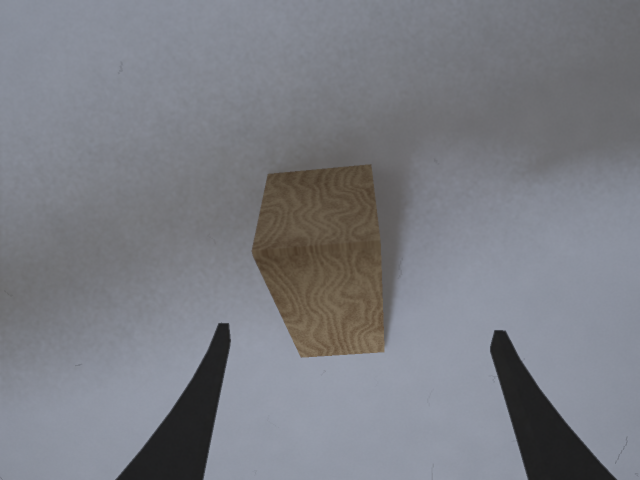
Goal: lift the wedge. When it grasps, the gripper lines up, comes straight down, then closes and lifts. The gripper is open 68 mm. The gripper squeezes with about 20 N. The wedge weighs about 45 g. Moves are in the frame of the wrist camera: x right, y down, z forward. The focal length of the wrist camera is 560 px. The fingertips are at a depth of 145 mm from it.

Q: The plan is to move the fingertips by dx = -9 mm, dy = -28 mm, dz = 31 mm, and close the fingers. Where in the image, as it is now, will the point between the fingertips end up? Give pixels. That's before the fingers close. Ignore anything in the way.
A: (324, 228)

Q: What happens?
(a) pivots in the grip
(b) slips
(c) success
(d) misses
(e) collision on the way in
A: c

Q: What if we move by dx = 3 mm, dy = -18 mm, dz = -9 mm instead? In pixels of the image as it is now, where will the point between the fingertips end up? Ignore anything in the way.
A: (376, 269)

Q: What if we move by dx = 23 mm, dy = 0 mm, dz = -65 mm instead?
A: (556, 411)

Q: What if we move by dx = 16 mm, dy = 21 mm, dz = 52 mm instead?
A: (395, 370)

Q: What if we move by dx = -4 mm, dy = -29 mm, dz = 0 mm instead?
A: (346, 223)

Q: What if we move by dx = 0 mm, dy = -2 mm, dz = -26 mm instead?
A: (369, 345)

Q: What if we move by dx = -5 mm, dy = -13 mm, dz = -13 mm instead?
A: (342, 289)
